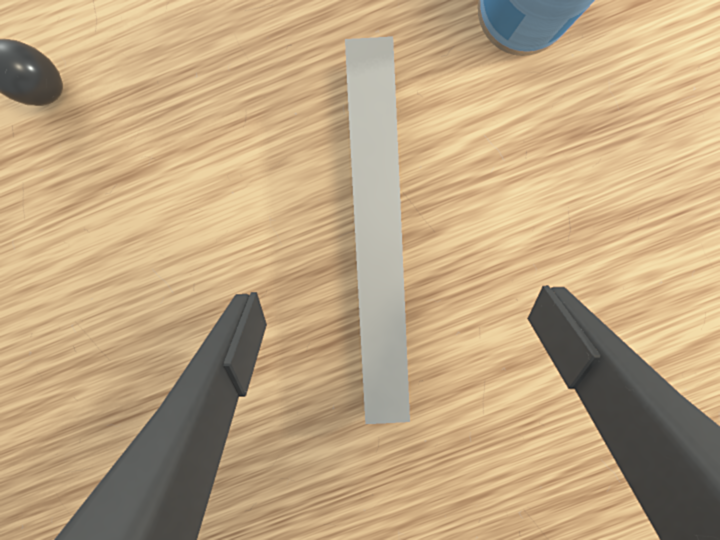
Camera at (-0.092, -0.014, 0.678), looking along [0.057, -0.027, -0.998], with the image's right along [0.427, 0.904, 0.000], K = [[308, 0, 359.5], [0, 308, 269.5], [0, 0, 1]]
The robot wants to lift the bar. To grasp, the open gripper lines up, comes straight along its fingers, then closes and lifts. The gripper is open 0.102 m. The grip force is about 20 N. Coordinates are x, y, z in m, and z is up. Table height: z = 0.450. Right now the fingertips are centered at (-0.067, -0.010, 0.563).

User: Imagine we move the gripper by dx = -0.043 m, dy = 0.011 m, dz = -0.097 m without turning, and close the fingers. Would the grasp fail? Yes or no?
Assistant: No

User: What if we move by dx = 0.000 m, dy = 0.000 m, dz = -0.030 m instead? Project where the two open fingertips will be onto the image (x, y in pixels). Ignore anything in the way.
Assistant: (282, 296) and (497, 291)

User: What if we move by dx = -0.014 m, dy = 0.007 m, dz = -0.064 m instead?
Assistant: (297, 261) and (472, 257)

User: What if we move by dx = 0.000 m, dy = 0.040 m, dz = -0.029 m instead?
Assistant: (358, 260) and (577, 255)

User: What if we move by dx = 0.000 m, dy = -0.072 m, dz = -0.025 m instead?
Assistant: (140, 363) and (359, 358)

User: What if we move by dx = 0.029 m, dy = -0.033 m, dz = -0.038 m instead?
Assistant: (252, 373) and (453, 368)

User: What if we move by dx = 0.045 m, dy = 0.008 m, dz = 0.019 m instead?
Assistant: (329, 434) and (647, 427)
